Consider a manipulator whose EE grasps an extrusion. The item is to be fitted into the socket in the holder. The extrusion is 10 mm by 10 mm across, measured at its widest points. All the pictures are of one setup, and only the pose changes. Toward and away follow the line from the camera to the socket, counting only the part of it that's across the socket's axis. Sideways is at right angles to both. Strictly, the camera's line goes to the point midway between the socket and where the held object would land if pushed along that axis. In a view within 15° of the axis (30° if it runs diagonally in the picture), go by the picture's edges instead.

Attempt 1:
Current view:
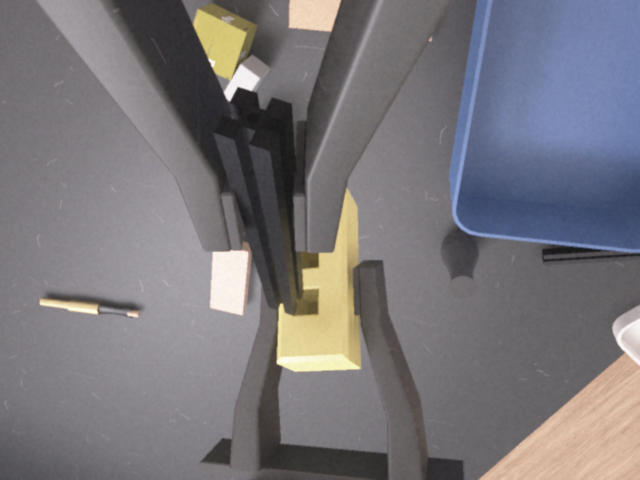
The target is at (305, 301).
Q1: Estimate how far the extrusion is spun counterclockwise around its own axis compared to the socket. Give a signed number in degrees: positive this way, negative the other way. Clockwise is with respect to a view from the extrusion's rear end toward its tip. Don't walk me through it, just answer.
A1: -20
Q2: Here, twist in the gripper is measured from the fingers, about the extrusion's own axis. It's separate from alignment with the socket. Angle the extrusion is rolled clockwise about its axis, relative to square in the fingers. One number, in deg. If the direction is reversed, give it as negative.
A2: 20
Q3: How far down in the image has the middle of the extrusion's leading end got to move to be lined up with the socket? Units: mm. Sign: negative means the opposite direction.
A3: -2
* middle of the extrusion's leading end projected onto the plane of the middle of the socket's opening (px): (297, 307)
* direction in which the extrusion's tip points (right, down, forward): [-0.02, 0.38, 0.92]

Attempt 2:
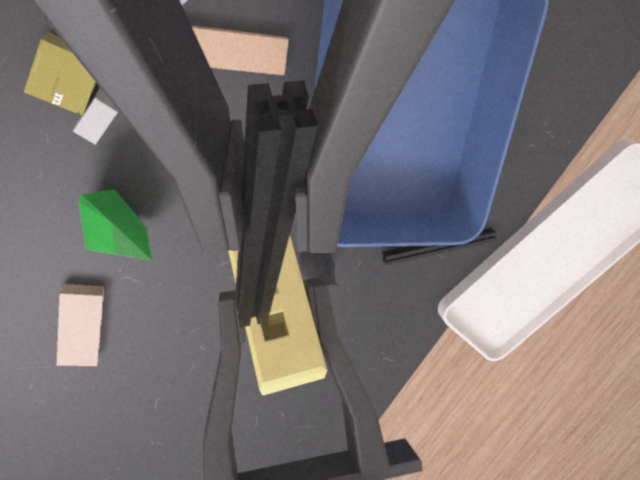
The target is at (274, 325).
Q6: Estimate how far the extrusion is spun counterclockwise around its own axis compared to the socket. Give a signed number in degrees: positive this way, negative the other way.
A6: -1
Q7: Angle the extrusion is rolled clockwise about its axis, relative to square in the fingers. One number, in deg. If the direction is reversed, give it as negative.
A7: -15
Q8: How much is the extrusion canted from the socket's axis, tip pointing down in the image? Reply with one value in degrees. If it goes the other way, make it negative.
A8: 3
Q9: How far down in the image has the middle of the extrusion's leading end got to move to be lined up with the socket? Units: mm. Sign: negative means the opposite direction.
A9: -2
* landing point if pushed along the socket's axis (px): (256, 330)
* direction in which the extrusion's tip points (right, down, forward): [-0.17, 0.44, 0.88]

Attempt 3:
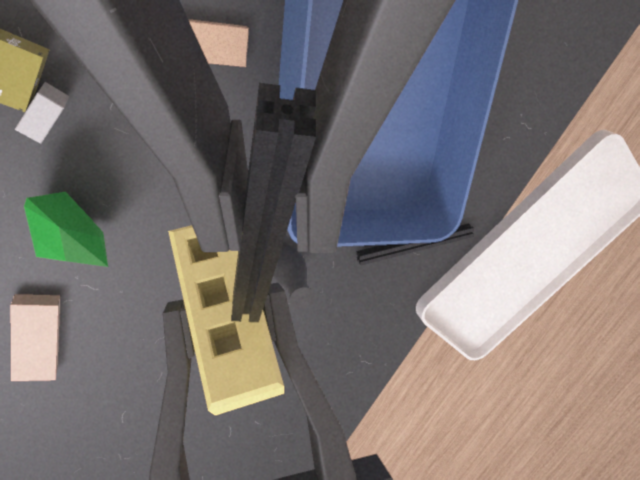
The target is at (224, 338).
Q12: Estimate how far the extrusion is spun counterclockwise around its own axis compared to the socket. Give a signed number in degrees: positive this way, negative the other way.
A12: -18
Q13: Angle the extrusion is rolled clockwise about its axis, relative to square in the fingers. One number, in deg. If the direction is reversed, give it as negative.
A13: 0
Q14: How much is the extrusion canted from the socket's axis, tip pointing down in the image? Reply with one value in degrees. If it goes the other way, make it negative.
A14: 2
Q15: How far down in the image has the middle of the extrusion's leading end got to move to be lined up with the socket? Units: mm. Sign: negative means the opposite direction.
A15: 9
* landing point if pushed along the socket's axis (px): (247, 315)
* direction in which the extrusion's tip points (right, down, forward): [-0.20, 0.42, 0.88]

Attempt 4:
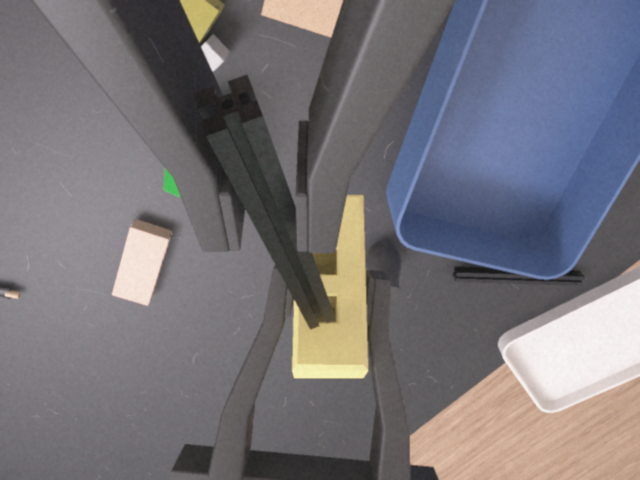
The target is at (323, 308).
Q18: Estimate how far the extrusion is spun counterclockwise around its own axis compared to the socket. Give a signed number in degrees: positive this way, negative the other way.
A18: 20
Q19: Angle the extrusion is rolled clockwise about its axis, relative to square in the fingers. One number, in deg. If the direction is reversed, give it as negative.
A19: -19
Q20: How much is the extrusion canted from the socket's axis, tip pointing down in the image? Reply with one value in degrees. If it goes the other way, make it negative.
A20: 4
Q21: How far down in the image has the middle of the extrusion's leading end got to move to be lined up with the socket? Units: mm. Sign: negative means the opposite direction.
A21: -4
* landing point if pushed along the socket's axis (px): (318, 318)
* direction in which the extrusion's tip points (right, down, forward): [0.12, 0.44, 0.89]

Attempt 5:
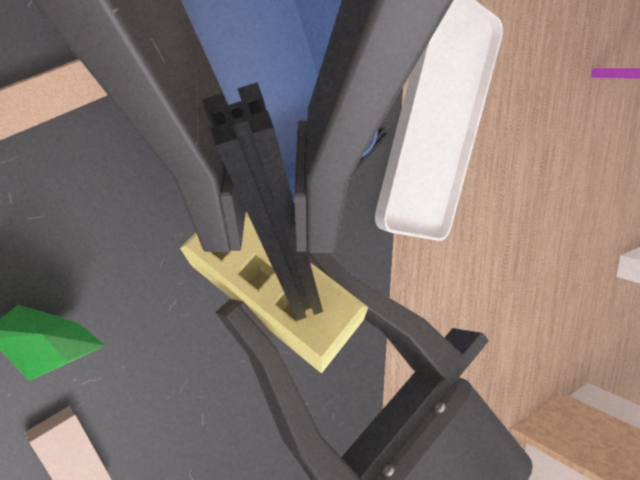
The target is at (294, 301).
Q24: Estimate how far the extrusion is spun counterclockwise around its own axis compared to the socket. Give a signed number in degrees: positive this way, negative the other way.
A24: -32
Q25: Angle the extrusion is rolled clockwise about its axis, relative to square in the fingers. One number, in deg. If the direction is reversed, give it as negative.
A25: -19
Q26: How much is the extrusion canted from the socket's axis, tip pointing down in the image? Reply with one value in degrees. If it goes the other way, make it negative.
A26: 1
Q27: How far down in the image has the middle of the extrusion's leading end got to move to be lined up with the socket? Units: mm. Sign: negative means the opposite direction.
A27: -2
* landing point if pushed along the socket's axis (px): (306, 308)
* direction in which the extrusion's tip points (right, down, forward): [0.06, 0.40, 0.91]

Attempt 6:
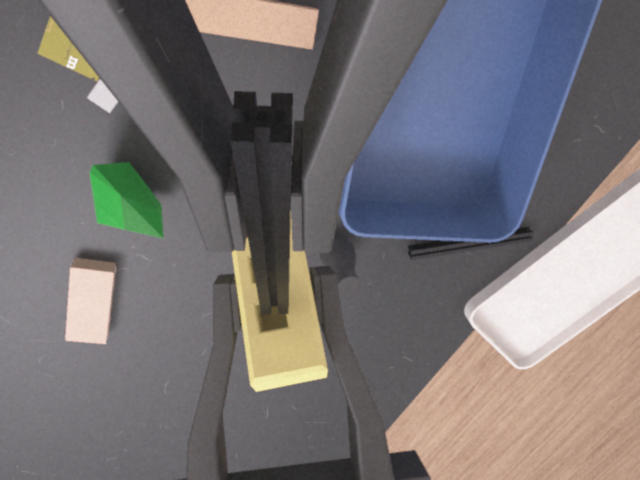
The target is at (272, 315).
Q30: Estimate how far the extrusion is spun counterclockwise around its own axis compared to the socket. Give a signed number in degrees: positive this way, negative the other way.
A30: -11
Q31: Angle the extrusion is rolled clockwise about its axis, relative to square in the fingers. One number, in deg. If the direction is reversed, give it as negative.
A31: -1
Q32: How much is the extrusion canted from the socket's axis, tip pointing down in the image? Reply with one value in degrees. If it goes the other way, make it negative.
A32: 0
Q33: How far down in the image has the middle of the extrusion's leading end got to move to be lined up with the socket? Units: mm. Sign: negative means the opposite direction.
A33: 5
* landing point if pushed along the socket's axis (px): (275, 302)
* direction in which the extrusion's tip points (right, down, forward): [-0.07, 0.39, 0.92]

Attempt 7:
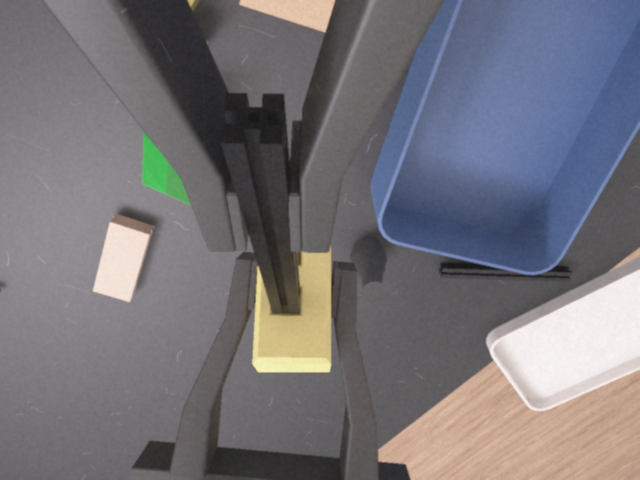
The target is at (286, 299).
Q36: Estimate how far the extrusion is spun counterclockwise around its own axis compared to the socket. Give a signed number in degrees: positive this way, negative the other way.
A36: 0
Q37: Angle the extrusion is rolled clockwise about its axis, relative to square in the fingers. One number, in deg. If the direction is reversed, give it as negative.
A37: 0
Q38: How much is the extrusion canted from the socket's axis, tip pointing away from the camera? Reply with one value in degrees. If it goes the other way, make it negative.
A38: 0
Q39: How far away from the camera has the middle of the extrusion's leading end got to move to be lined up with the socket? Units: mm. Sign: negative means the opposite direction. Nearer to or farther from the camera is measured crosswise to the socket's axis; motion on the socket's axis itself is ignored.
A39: 0
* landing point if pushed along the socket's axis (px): (286, 299)
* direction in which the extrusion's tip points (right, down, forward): [-0.02, 0.38, 0.92]

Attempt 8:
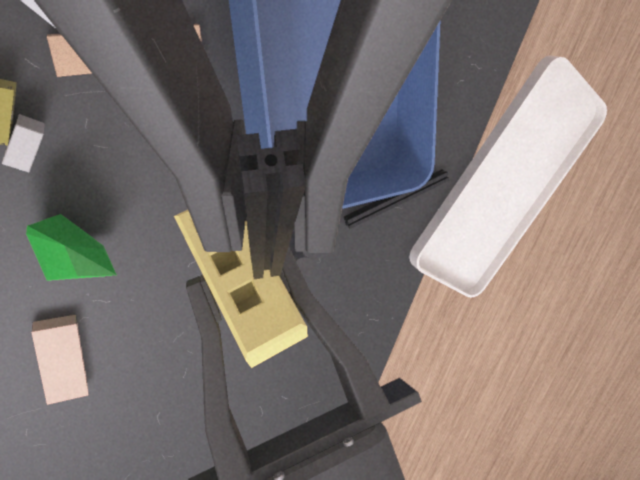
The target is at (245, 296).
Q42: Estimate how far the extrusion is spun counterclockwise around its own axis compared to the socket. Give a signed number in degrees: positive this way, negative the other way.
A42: -19
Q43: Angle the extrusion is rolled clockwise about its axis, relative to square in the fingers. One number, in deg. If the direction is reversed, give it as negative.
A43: -10
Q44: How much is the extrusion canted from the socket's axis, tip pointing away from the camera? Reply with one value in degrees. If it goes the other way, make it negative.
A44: 12
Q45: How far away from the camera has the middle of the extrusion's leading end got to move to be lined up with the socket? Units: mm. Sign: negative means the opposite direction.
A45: -1
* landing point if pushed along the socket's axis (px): (270, 284)
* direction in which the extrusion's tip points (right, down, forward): [-0.12, 0.21, 0.97]
